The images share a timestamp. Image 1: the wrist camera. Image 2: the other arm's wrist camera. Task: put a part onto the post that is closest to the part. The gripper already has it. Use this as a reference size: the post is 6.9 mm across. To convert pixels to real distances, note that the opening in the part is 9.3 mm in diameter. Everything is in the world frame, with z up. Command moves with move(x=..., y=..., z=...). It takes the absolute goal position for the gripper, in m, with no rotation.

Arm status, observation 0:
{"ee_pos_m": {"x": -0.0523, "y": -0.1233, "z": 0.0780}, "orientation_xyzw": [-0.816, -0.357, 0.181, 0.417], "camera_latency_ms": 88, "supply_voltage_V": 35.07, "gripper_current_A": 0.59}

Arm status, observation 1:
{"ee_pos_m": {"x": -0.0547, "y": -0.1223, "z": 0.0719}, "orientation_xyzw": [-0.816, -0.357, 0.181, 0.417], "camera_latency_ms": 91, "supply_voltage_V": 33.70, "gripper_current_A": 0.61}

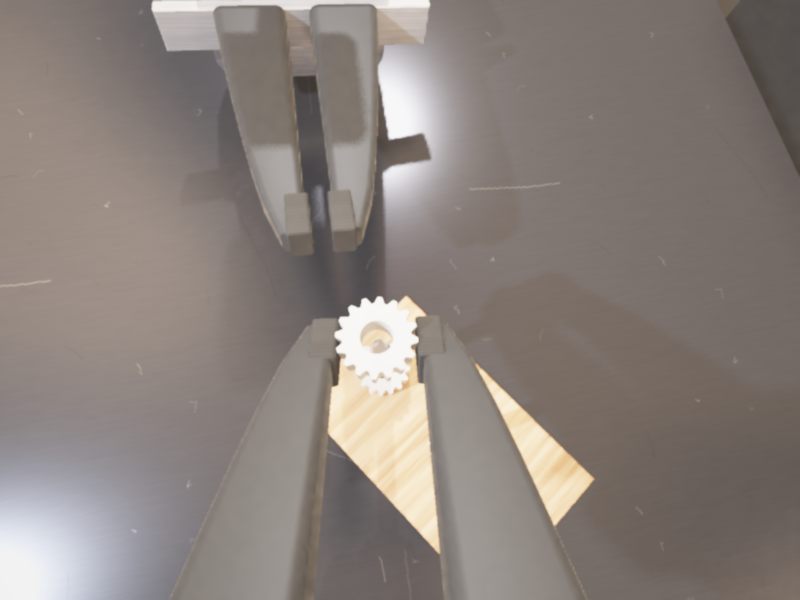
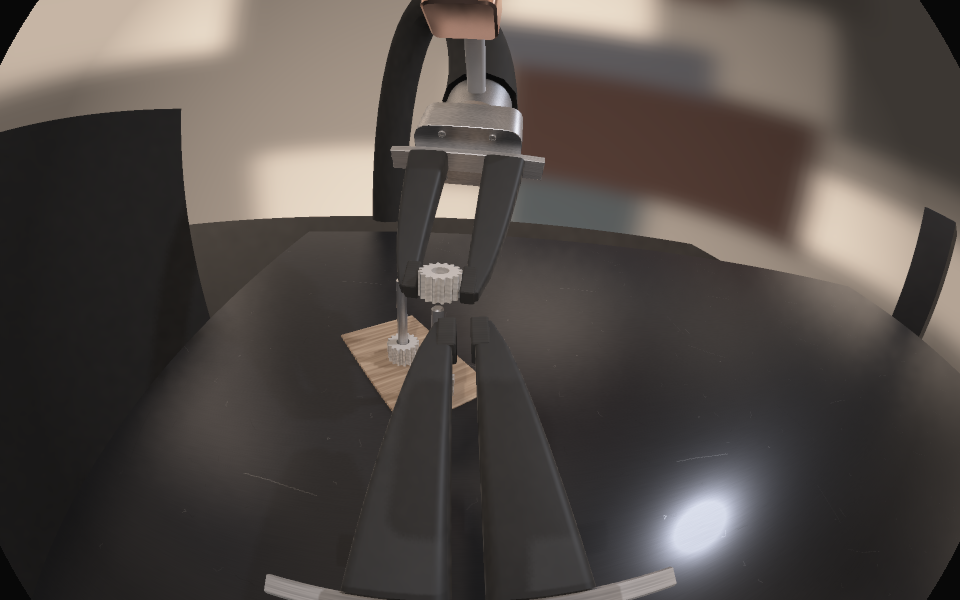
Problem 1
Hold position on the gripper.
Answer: move(x=-0.0547, y=-0.1223, z=0.0719)

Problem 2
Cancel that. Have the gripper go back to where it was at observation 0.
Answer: move(x=-0.0523, y=-0.1233, z=0.0780)

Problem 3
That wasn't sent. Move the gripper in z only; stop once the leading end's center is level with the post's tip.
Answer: move(x=-0.0547, y=-0.1223, z=0.0640)
